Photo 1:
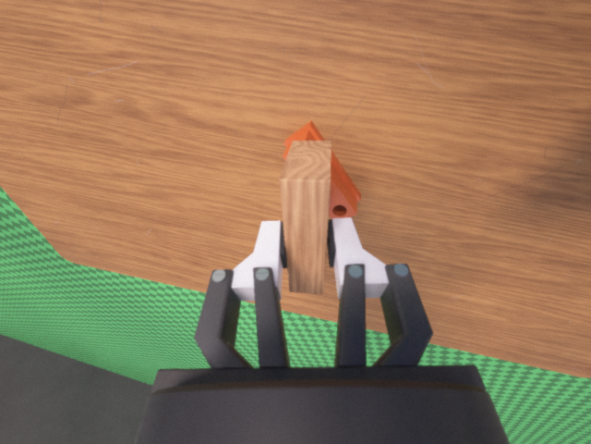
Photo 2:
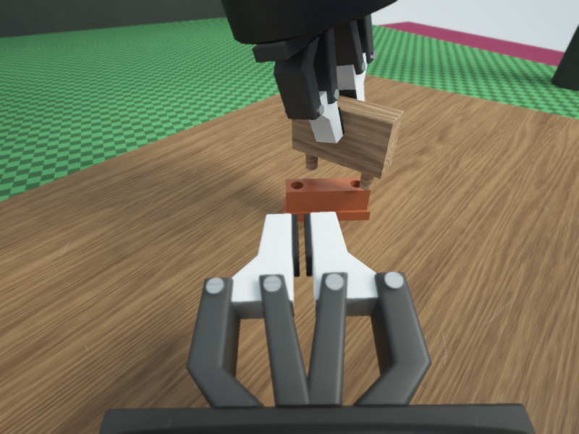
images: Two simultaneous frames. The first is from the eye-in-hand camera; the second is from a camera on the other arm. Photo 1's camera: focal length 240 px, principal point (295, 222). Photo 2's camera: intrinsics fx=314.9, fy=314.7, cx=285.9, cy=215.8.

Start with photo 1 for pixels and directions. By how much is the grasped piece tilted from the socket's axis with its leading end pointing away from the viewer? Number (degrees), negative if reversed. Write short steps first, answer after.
Leading end at (313, 184)
30 mm back along its center line: (309, 217)
If it were straight, that would be at (305, 218)
The difference has a component of 2.2 px toward the viewer
At about 1.67 px/mm, that's 2.2 / 1.67 = 1.3 mm
Its rear end leans asin(1.3 / 30) = 2° that way, so its leading end points away from the viewer
So: 2
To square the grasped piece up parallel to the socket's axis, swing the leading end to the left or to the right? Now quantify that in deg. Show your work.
Leading end at (313, 184)
30 mm back along its center line: (309, 217)
If it were straight, that would be at (305, 218)
The difference has a component of 3.9 px to the right
At about 2.2 px/mm, that's 3.9 / 2.2 = 1.8 mm
Its rear end leans asin(1.8 / 30) = 3° that way, so its leading end points to the left
So: Right, 3 degrees
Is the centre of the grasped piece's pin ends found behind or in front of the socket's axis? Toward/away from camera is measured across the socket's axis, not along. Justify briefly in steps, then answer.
Photo 1: leading end at (313, 184), socket at (321, 187)
Photo 2: leading end at (337, 176), socket at (326, 184)
Let g be the gap along the axis, d the offset away from photo 1's camera, and s the offset to the right in photo 1
s ≈ -5.0 mm
In photo 1 it looks -0.9 mm out along the axis: 0.54 g + 0.84 d + 0.03 s = -0.9
In photo 2 it looks 5.4 mm out along the axis: 0.83 g + 0.33 d - 0.45 s = 5.4
Solving: g = 5.6 mm, d = -4.5 mm
So: In front
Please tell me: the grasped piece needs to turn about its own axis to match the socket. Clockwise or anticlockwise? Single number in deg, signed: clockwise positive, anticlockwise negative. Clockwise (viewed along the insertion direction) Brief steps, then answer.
Across its leading end, its midline runs from (306, 183) to (320, 184)
Matched to the socket, that would run from (307, 187) to (319, 180)
So it's rolled about 35° clockwise
So: -35
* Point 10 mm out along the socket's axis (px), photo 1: (319, 197)
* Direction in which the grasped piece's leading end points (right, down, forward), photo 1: [0.12, -0.62, 0.77]
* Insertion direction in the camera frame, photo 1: [0.18, -0.65, 0.74]
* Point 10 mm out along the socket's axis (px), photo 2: (327, 171)
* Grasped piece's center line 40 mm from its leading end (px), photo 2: (343, 120)
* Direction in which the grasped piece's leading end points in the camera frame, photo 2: [0.03, 0.72, 0.70]
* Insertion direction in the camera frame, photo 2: [0.02, 0.77, 0.64]
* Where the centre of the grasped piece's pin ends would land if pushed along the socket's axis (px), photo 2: (336, 184)
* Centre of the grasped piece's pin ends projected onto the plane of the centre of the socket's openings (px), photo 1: (314, 178)
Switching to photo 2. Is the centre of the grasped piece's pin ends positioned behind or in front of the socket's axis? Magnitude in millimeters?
Behind, 1.6 mm
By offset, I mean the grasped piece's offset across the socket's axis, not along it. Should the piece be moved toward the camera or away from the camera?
toward the camera
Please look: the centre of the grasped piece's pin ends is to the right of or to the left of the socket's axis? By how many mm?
Right, 6.5 mm
